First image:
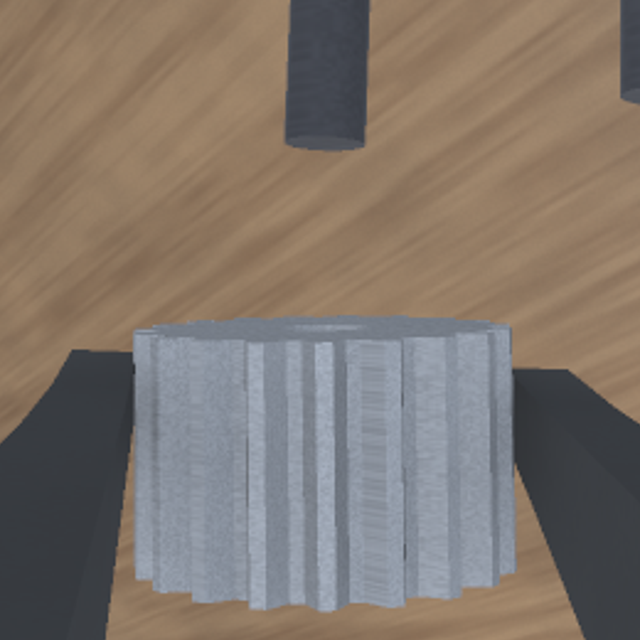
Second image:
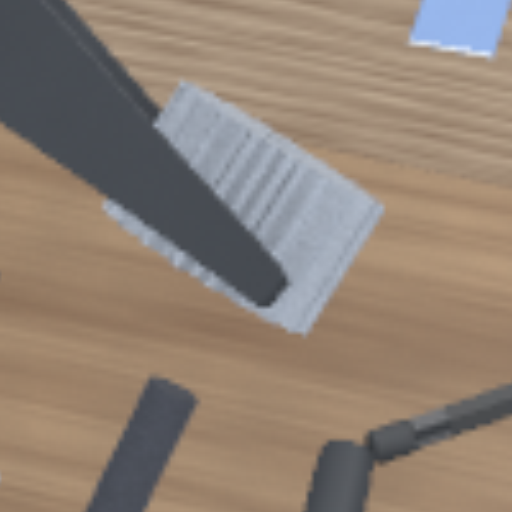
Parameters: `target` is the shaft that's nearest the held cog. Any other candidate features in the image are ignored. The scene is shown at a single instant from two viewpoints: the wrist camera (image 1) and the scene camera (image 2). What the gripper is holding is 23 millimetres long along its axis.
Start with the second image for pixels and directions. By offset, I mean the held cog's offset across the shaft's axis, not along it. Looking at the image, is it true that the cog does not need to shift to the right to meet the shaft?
No
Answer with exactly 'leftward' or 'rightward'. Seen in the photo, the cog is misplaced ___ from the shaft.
leftward
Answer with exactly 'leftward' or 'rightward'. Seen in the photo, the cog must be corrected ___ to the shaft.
rightward
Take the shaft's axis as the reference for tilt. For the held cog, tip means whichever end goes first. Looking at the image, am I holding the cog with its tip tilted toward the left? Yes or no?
Yes
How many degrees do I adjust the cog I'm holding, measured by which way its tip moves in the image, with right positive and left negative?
6°
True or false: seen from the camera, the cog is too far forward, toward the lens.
True
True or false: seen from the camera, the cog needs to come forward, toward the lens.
False
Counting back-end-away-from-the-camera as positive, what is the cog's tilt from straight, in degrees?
5 degrees
